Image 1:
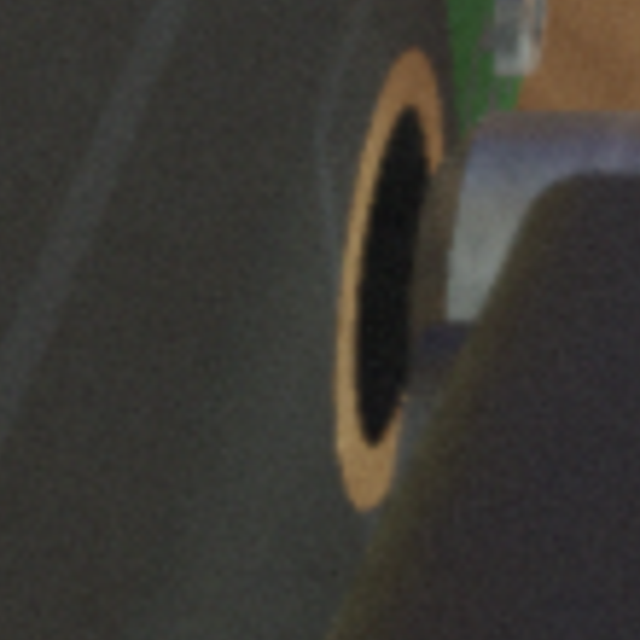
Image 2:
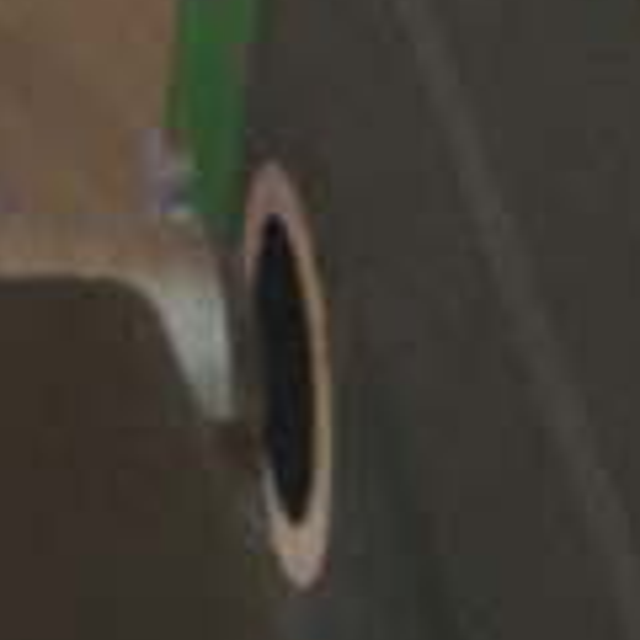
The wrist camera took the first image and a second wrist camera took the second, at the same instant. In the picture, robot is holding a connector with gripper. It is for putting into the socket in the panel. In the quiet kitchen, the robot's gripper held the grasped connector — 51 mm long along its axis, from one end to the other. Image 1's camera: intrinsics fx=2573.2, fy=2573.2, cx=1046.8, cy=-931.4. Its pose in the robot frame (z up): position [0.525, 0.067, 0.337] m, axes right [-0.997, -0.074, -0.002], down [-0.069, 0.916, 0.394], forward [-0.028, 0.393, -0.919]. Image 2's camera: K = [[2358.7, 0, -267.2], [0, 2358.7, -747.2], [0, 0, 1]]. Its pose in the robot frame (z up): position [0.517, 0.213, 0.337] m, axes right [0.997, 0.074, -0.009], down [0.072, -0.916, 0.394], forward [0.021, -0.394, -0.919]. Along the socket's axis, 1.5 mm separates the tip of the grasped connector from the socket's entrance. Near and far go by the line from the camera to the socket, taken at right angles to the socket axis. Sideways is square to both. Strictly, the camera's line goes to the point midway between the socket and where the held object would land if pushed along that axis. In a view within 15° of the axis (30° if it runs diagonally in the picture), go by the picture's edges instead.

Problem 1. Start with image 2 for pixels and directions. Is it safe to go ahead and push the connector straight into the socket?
Yes. It's lined up and straight, so slide it straight in.
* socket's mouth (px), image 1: (392, 271)
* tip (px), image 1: (435, 271)
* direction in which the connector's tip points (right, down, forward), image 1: [-1.00, -0.01, -0.01]
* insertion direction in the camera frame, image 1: [-1.00, -0.01, 0.00]
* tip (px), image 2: (244, 367)
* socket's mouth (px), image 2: (283, 366)
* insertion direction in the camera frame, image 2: [1.00, 0.02, 0.00]
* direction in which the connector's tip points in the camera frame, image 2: [1.00, 0.01, -0.01]
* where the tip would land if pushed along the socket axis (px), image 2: (283, 368)
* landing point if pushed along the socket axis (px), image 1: (392, 271)
